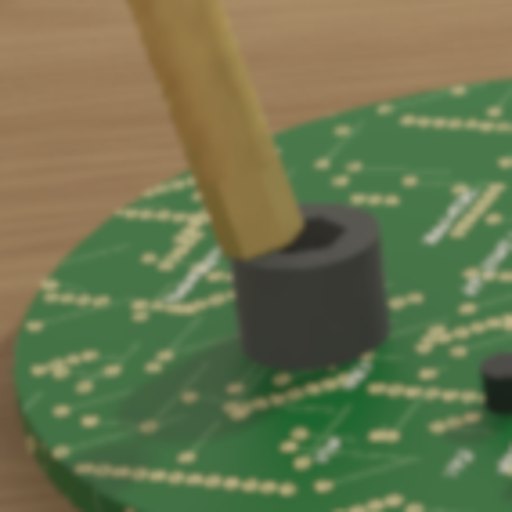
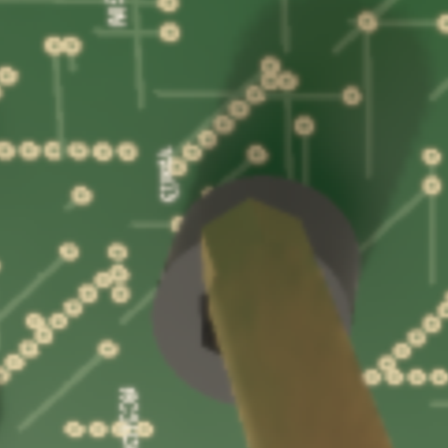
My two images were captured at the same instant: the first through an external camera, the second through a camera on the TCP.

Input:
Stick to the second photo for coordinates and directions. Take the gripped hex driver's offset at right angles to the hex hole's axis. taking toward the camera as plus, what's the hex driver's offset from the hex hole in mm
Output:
+8.7 mm

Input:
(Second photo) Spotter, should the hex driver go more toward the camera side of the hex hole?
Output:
No

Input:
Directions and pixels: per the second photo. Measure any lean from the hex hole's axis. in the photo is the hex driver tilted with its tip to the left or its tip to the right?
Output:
left

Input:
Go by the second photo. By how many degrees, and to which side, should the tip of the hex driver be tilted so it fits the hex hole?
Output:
14° to the right
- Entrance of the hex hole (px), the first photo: (303, 235)
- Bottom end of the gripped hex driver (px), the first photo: (264, 244)
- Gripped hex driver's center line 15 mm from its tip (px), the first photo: (219, 124)
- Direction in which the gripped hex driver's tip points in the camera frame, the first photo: [0.31, 0.91, 0.27]
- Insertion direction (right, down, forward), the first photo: [0.08, 0.93, 0.37]
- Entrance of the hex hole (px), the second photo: (251, 321)
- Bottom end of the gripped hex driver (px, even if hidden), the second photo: (250, 246)
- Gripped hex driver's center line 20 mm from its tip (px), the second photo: (286, 349)
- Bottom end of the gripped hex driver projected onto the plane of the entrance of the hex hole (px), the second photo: (254, 232)
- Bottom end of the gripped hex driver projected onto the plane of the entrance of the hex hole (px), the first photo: (267, 268)

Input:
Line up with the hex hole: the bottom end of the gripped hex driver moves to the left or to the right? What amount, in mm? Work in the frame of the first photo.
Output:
4.5 mm right
